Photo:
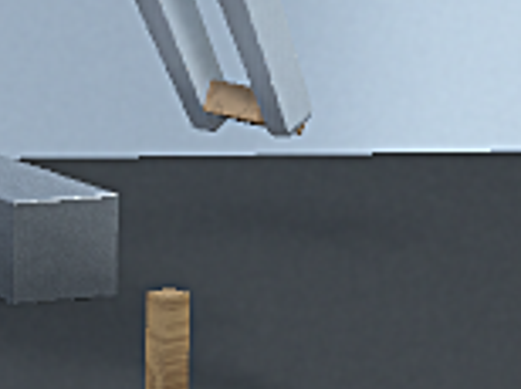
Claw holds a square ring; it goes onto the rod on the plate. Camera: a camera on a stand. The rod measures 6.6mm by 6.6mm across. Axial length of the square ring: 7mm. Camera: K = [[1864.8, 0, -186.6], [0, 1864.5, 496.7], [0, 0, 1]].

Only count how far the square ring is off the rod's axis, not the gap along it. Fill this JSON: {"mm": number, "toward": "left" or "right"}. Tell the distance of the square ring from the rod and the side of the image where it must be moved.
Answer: {"mm": 16.9, "toward": "left"}

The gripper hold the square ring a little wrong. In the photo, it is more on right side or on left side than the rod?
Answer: Right side

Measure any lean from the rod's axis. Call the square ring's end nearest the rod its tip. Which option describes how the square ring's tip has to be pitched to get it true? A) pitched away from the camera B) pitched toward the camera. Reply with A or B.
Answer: A

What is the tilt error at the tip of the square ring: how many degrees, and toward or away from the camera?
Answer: 8° toward the camera

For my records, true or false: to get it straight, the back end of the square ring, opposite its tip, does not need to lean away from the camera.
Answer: True

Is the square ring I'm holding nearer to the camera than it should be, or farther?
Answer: It's farther than it should be.

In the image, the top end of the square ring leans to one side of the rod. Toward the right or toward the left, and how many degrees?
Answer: Toward the right, 14°

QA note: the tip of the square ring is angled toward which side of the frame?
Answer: Left
